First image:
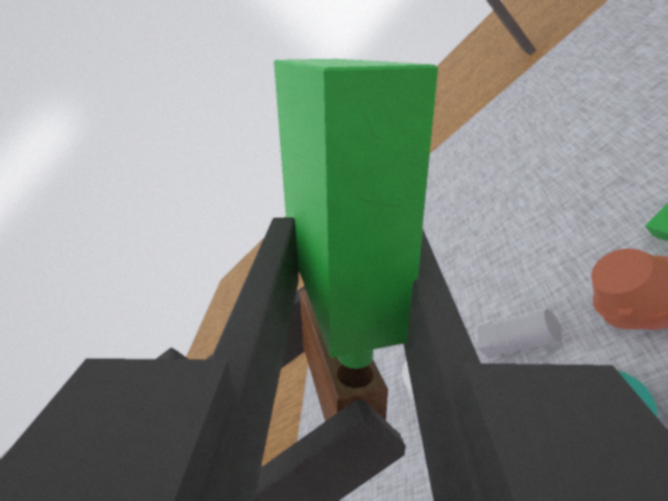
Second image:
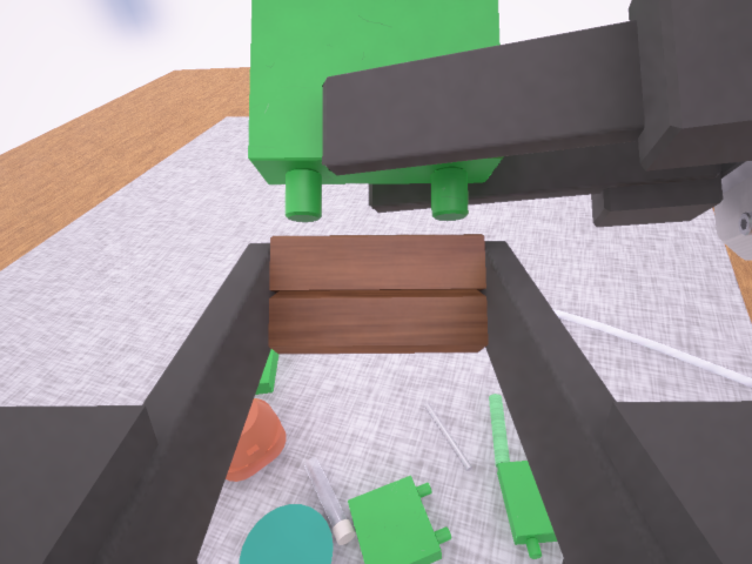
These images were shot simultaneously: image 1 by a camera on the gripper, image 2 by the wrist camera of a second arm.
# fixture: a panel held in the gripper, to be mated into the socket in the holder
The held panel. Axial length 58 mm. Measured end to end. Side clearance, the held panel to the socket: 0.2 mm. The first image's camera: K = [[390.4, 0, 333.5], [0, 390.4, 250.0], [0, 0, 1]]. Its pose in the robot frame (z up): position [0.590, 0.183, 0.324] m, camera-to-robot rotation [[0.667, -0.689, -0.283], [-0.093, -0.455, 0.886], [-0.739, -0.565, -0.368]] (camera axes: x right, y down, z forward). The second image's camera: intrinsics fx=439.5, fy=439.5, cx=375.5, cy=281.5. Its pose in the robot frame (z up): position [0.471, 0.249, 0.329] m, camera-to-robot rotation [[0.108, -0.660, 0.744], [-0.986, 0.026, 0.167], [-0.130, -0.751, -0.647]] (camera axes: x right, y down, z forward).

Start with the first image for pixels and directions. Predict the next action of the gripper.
It's lined up and straight, so push it straight in.

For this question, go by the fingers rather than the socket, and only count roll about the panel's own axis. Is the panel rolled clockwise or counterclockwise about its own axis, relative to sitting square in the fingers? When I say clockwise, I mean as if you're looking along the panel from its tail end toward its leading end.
counterclockwise

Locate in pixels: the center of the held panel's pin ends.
(336, 315)

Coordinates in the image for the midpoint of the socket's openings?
(336, 330)

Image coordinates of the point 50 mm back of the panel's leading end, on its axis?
(333, 109)

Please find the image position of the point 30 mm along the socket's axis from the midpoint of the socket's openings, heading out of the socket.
(336, 225)

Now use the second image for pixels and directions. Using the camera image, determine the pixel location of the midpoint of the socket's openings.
(377, 240)

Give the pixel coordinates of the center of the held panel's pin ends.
(376, 218)

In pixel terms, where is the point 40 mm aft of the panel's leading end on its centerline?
(375, 45)

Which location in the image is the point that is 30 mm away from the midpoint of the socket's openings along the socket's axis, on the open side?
(376, 108)

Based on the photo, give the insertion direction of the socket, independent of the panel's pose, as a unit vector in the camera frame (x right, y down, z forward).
[0.01, 0.99, -0.11]

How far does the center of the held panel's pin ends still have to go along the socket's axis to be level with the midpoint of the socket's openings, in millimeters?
5 mm

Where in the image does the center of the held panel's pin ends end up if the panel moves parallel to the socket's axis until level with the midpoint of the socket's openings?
(376, 240)

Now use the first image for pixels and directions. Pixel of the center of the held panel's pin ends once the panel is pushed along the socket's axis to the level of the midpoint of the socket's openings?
(336, 330)

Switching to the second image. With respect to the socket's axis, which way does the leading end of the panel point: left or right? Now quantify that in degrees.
0.0°
